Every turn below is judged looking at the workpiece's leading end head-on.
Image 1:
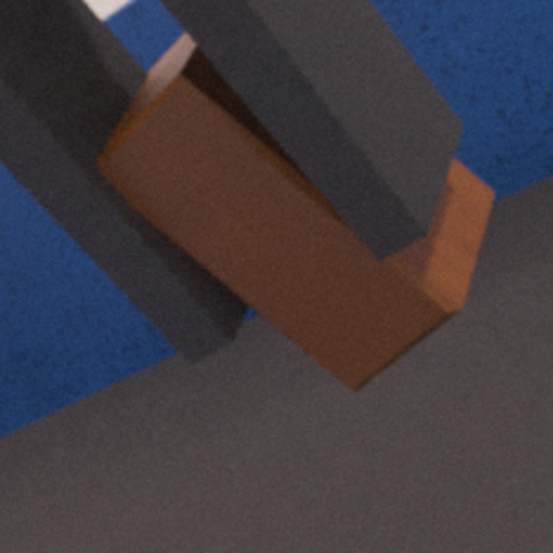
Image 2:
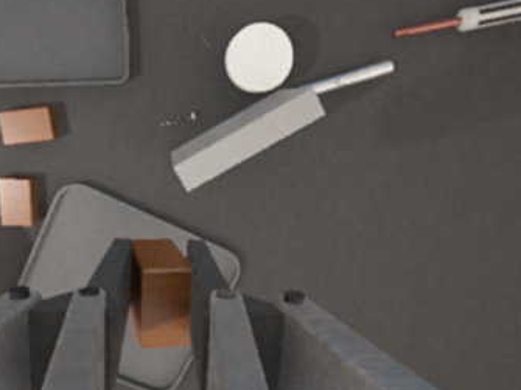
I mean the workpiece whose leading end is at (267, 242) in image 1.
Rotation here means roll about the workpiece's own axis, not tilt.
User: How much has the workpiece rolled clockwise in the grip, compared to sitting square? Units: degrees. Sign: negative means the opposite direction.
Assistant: -10.7
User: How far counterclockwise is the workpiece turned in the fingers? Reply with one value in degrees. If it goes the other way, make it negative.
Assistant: 10.7
